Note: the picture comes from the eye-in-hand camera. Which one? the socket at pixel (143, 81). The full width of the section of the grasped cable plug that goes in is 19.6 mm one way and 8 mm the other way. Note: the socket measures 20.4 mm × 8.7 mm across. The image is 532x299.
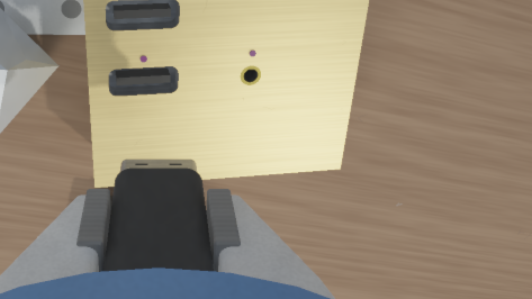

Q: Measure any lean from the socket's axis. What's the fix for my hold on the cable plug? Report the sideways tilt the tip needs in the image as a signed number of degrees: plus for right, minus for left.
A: -7.2°

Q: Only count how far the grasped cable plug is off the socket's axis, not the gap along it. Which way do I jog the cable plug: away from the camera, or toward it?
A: toward

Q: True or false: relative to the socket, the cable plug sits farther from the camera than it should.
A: True
